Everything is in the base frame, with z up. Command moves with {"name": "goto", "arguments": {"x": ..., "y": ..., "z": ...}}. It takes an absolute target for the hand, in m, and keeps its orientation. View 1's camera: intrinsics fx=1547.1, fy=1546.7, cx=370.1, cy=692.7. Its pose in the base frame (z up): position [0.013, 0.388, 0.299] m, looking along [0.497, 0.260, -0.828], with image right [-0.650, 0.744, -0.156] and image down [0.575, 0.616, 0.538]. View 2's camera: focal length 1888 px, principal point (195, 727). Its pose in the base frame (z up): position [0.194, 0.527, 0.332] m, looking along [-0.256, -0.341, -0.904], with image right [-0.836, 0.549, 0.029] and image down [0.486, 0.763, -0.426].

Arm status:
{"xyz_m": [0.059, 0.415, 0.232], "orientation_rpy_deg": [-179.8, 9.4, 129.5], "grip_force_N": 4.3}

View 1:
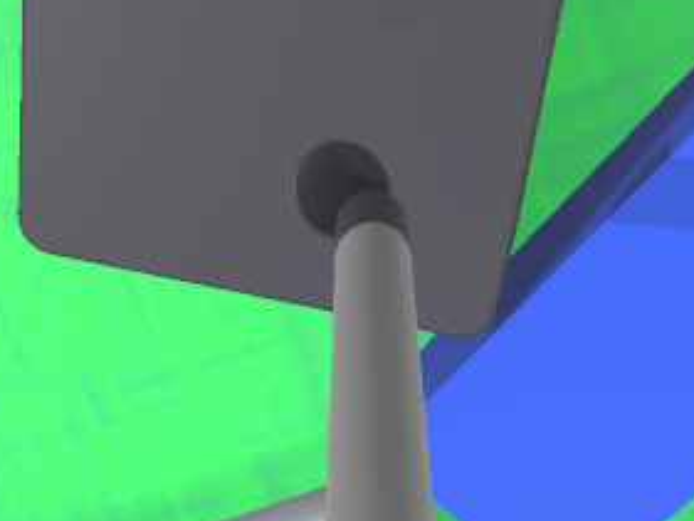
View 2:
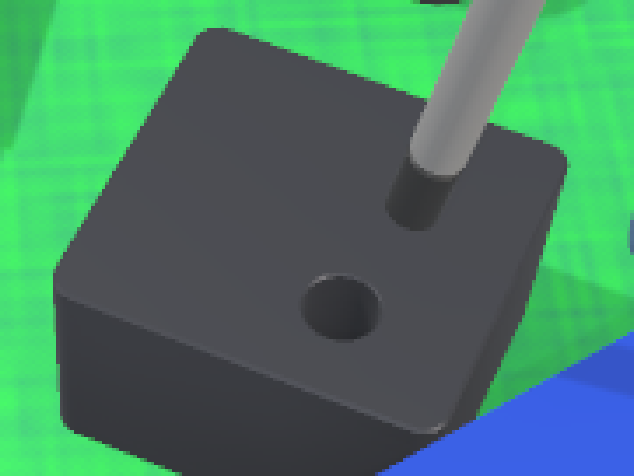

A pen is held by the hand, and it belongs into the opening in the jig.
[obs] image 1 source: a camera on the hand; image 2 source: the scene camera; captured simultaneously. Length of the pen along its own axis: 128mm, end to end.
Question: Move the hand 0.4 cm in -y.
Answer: {"name": "goto", "arguments": {"x": 0.059, "y": 0.411, "z": 0.232}}
